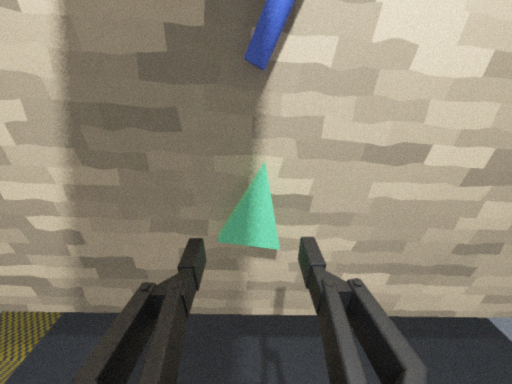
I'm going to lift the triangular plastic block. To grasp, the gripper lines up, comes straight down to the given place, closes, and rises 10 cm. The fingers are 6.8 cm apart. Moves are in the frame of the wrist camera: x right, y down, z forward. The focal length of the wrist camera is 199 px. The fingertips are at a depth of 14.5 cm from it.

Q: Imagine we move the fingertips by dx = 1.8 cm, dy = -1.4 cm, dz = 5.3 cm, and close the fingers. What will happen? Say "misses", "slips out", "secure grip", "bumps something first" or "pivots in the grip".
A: bumps something first

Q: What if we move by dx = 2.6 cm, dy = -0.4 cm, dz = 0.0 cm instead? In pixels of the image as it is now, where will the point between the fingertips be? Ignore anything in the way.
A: (288, 243)

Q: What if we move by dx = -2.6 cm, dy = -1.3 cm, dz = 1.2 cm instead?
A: (219, 227)

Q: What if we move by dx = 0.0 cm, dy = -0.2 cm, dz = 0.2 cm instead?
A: (252, 246)

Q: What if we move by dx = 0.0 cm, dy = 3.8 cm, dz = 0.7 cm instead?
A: (252, 295)

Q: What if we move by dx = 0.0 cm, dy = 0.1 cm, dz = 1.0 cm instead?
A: (252, 247)

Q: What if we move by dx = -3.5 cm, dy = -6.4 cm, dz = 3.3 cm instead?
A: (213, 166)
